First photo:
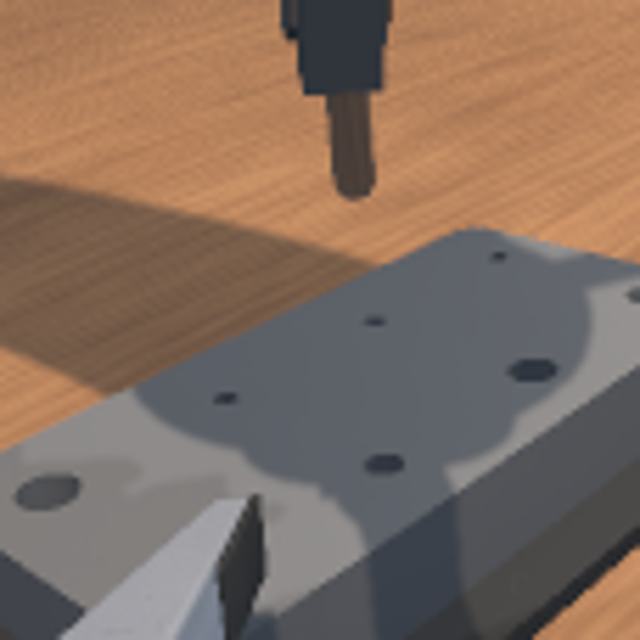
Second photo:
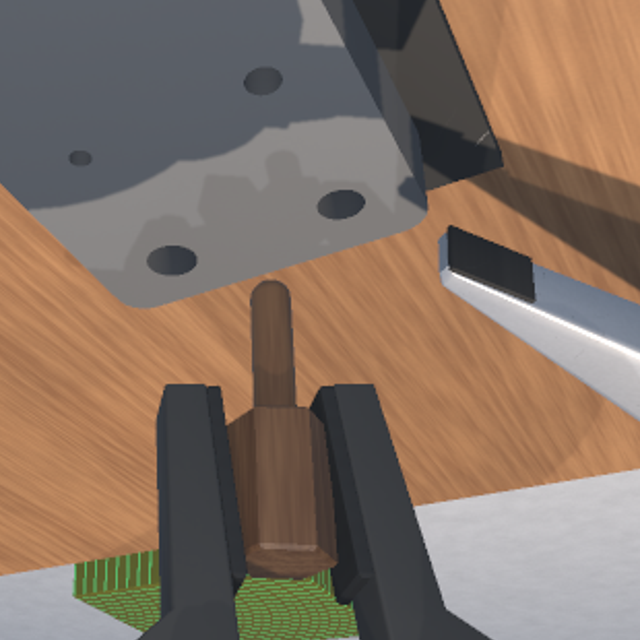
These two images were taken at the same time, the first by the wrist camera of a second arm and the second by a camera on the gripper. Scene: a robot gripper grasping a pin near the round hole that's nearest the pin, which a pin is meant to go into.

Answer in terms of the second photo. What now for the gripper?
It's lined up and straight, so push it straight in.
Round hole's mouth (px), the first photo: [384, 464]
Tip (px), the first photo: [356, 199]
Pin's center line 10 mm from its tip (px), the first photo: [349, 123]
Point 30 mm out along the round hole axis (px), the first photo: [363, 264]
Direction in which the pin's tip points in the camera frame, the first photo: [0.03, 0.92, 0.38]
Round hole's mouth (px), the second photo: [263, 81]
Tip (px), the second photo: [269, 283]
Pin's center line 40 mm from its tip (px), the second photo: [281, 554]
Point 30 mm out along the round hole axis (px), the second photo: [268, 232]
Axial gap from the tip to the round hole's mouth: 38.9 mm
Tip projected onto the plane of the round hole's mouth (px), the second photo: [263, 81]
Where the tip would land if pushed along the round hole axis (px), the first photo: [383, 464]
